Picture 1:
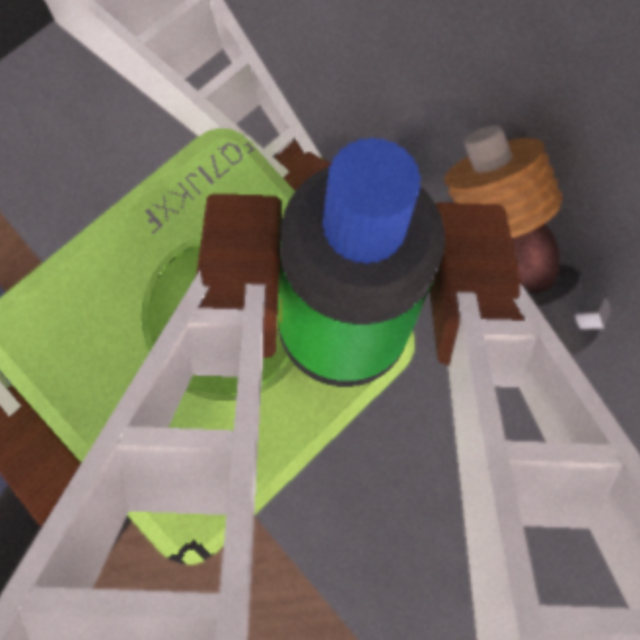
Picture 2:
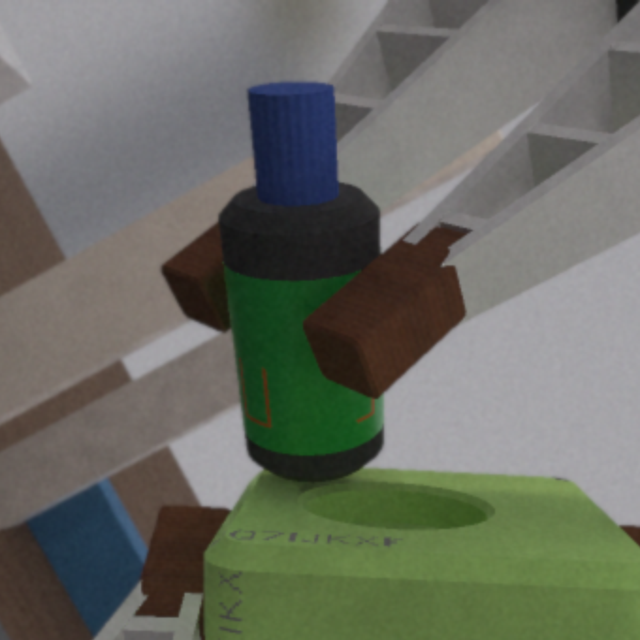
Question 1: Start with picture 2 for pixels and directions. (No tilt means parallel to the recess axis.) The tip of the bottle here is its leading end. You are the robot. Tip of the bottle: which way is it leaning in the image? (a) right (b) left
a

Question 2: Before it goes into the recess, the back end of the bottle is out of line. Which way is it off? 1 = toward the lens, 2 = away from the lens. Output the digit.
1

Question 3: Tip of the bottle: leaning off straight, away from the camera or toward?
Away

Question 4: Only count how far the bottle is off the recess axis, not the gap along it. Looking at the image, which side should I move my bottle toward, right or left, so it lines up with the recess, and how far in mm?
Right, 11.8 mm

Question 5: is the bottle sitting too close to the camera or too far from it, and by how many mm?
too far from the camera, 13.8 mm

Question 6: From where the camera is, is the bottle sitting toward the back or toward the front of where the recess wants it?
back
